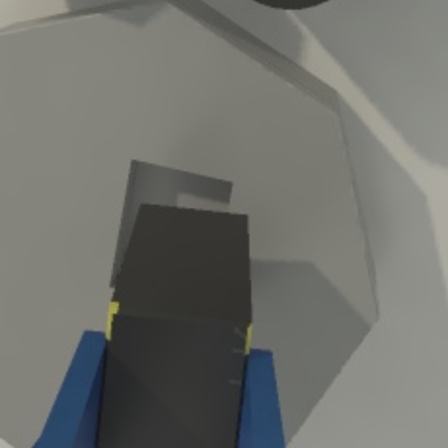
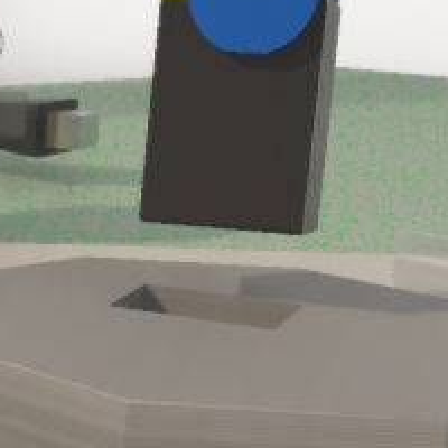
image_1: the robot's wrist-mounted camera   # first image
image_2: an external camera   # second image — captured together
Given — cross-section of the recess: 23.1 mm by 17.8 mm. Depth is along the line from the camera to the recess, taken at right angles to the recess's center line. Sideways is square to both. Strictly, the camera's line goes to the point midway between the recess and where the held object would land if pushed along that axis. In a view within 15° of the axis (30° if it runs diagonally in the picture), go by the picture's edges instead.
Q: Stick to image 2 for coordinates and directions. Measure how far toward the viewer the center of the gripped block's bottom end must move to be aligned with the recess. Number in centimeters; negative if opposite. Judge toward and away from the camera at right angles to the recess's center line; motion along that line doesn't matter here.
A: 0.48

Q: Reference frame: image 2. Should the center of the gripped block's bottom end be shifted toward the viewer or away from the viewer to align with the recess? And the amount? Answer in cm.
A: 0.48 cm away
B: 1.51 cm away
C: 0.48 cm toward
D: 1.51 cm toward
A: C

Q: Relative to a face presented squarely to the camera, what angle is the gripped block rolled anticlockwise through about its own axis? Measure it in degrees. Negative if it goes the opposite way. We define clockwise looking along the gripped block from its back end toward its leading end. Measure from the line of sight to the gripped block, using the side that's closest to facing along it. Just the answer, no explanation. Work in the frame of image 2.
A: -9

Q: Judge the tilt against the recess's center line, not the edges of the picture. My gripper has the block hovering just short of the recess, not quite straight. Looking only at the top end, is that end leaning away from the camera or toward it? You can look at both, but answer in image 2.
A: Away from the camera.

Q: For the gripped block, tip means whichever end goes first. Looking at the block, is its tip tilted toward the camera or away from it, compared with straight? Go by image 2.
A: toward

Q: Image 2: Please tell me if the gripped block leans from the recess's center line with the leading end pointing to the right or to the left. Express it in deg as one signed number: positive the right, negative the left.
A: 0

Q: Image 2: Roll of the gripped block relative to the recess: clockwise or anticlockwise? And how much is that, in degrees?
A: anticlockwise, 4 deg

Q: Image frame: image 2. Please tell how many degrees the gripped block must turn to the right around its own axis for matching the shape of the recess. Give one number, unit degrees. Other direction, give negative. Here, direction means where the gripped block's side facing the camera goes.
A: -4

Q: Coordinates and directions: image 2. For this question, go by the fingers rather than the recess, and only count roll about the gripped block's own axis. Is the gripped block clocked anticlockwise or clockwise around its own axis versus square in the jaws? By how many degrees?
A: 0 deg
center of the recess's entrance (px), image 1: (170, 235)
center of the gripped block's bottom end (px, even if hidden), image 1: (187, 276)
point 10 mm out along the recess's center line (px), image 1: (157, 262)
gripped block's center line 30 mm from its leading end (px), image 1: (171, 396)
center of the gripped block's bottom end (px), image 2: (229, 227)
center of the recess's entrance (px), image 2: (206, 305)
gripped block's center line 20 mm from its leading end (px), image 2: (243, 84)
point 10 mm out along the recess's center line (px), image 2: (213, 235)
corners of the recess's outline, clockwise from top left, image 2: (107, 305), (145, 283), (304, 305), (275, 329)
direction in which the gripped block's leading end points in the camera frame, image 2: [-0.07, 0.99, 0.12]
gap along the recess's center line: 1.05 cm
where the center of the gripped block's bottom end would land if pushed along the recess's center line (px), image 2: (221, 299)
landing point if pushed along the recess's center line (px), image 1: (198, 246)
